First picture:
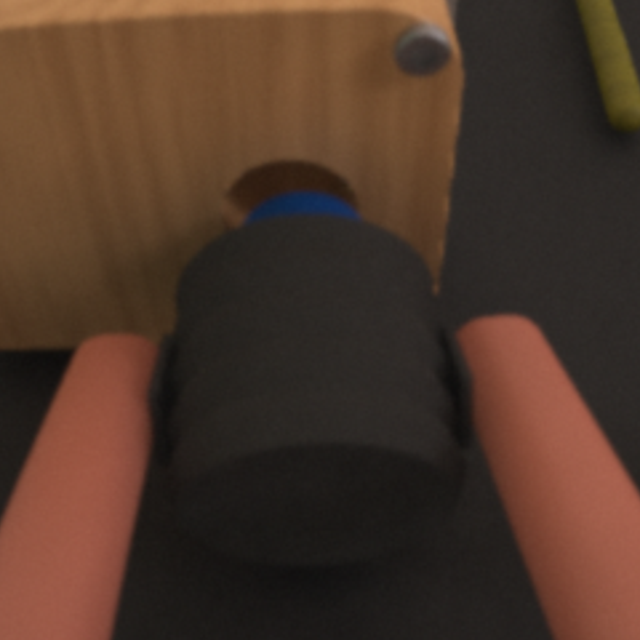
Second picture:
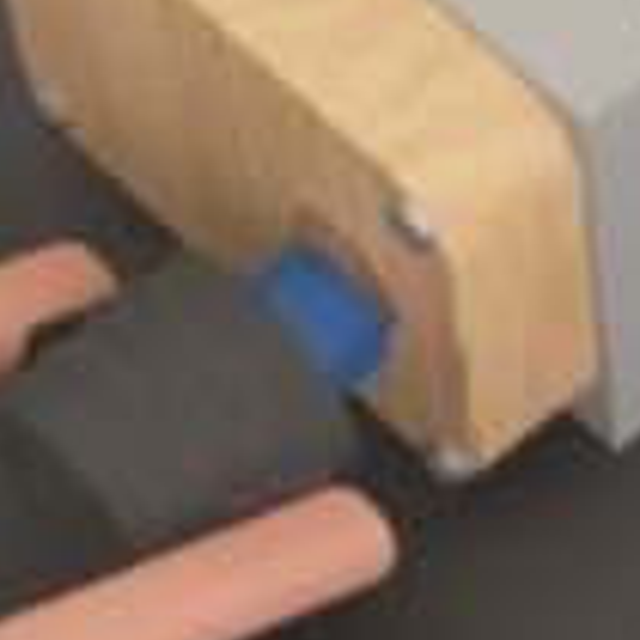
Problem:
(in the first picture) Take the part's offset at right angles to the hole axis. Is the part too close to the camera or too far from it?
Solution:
Too far
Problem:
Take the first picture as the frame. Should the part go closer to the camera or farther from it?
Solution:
Closer
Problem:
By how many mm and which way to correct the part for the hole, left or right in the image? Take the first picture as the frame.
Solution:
2 mm left
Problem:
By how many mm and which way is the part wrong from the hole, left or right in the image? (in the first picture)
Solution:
2 mm right
